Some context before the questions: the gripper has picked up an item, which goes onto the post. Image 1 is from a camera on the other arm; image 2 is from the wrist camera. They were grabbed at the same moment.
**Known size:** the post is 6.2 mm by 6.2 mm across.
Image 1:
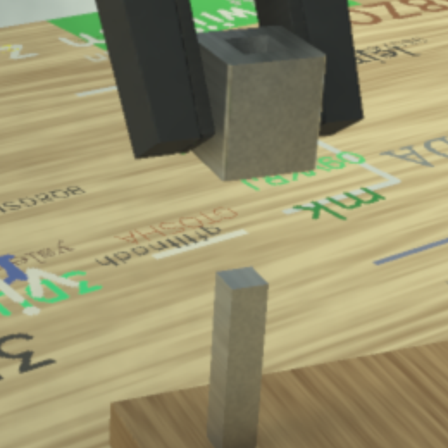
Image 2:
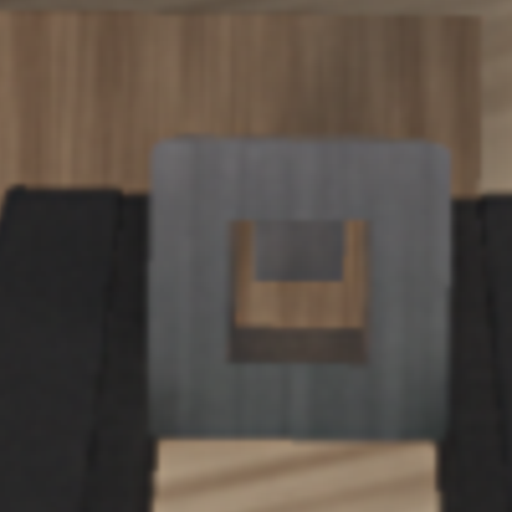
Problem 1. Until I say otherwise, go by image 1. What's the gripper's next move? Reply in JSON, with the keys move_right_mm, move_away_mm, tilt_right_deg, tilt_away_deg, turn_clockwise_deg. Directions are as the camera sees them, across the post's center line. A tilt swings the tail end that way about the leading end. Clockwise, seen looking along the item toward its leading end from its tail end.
{"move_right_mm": 0.2, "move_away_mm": -0.3, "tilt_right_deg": 0, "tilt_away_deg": 0, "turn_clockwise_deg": 0}

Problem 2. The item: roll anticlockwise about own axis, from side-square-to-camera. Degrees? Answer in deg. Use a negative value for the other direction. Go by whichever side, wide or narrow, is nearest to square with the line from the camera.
26

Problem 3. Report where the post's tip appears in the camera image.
(242, 277)

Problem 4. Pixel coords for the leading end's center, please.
(248, 157)

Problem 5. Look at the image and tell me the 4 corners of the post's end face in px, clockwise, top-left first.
(215, 271), (251, 266), (268, 283), (232, 289)

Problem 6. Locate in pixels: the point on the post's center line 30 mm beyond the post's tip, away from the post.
(254, 95)

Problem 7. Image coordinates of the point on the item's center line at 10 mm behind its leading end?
(252, 94)

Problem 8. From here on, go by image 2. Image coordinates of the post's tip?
(298, 235)

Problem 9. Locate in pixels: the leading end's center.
(299, 264)

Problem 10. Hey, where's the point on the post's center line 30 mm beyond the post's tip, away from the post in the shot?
(297, 273)

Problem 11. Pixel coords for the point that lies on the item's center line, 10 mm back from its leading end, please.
(299, 279)

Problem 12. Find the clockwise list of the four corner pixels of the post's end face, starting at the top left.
(253, 189), (345, 190), (343, 282), (252, 280)

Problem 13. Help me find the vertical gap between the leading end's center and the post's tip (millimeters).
20

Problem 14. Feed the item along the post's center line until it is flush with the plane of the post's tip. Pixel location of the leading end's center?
(299, 240)

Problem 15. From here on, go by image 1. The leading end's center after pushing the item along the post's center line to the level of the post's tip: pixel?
(240, 276)
